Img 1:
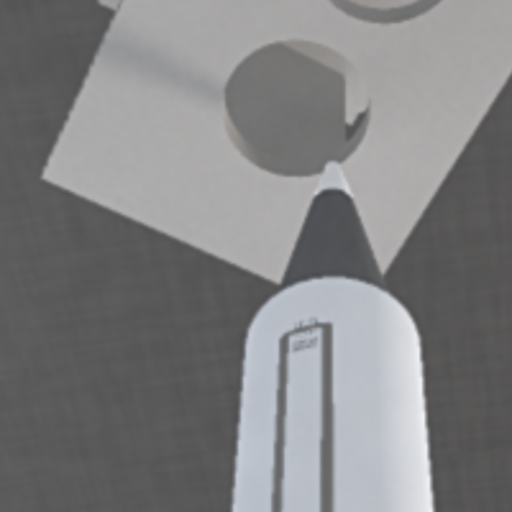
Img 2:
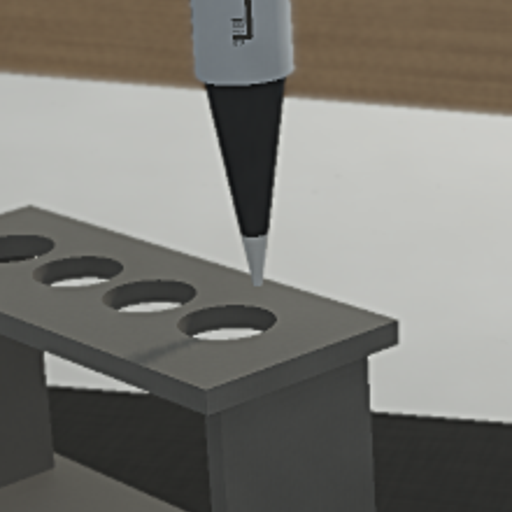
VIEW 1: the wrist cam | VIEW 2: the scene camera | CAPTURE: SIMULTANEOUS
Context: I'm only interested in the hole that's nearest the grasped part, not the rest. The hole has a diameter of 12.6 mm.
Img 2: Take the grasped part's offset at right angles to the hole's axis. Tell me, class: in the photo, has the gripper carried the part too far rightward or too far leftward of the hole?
It has carried it too far rightward.
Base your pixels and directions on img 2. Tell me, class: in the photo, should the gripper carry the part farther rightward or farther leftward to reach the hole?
It should carry it farther leftward.
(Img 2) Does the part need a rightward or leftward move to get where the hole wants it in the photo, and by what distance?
Leftward, 4.2 mm
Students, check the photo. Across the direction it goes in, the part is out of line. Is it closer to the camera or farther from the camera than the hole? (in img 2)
Farther
